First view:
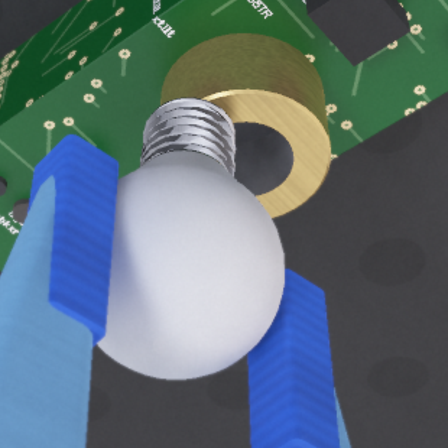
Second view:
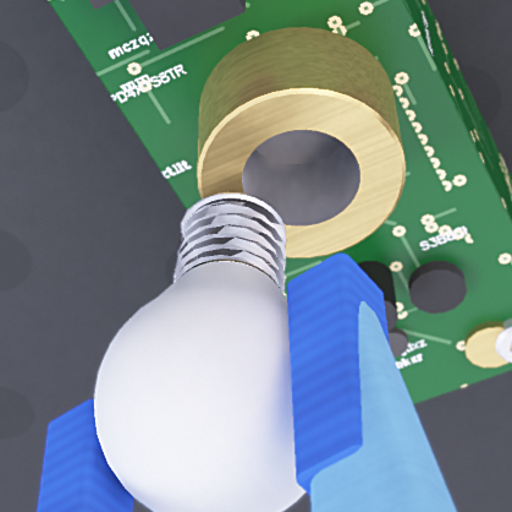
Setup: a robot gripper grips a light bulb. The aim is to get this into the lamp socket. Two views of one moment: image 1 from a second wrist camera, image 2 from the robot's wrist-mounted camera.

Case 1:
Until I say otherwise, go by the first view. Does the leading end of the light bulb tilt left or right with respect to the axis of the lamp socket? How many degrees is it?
right, 3 deg
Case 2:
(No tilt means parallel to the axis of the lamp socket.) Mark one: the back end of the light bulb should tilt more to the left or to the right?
right
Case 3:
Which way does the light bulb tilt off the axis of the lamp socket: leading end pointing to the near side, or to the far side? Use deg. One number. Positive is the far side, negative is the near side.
3
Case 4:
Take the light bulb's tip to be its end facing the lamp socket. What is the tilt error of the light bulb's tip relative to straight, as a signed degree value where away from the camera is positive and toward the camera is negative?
+3°
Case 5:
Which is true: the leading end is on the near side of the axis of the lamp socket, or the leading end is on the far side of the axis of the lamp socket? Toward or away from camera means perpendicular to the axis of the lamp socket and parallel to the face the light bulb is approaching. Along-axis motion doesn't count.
near side
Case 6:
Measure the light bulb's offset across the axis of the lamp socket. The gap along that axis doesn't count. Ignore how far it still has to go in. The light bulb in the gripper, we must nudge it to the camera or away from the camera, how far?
Away from the camera, 6 mm.
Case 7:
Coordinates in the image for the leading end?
(190, 133)
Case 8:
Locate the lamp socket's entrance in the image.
(244, 160)
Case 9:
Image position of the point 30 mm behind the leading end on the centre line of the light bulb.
(174, 292)
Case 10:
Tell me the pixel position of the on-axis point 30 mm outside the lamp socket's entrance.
(251, 328)
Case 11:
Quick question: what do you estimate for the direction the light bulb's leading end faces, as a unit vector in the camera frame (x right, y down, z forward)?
[0.07, -0.60, 0.80]
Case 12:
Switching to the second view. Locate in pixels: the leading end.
(234, 230)
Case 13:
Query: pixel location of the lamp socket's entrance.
(301, 179)
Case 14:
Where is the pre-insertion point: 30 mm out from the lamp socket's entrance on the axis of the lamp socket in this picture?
(313, 367)
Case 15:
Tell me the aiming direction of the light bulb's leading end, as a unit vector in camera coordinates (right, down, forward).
[0.08, -0.67, 0.74]
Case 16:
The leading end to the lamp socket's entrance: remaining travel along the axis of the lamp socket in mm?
2 mm
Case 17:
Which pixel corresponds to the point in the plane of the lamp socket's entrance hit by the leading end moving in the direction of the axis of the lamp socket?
(234, 220)
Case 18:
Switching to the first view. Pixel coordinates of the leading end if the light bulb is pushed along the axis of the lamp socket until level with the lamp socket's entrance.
(190, 124)
